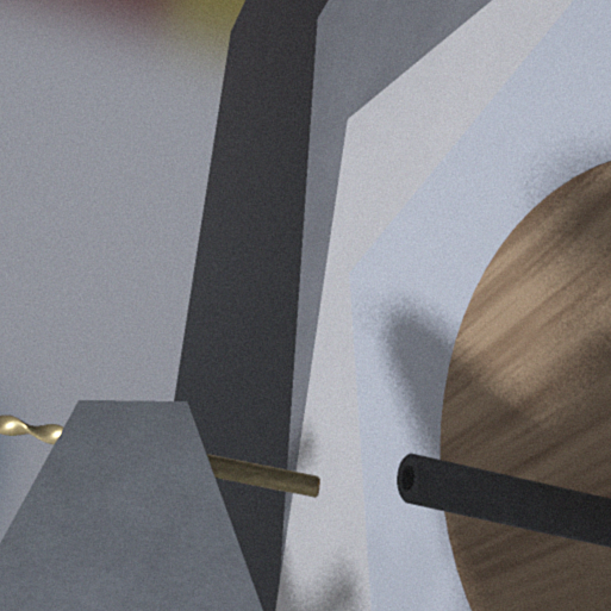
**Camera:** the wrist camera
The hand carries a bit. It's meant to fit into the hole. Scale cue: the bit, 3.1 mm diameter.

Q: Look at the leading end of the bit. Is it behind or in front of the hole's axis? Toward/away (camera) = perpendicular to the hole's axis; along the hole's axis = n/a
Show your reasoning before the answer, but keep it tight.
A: Leading end at (318, 487), hole at (407, 477)
Gap along the axis ≈ 21.5 mm
Pushed straight in, it lands at (448, 515)
Its miss has a component of 44.2 px toward the viewer
Scale that way ≈ 3.26 px/mm
Offset = 44.2 / 3.26 = 13.6 mm
So: In front
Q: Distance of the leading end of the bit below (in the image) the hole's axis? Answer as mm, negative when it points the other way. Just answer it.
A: +4.3
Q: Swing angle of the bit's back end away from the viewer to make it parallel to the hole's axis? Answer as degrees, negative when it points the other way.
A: -17
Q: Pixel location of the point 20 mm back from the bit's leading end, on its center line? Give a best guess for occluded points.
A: (188, 461)
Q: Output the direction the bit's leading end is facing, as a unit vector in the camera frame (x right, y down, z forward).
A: [0.98, 0.14, -0.14]
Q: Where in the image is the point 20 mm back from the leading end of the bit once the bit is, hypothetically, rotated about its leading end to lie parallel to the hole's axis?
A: (192, 459)
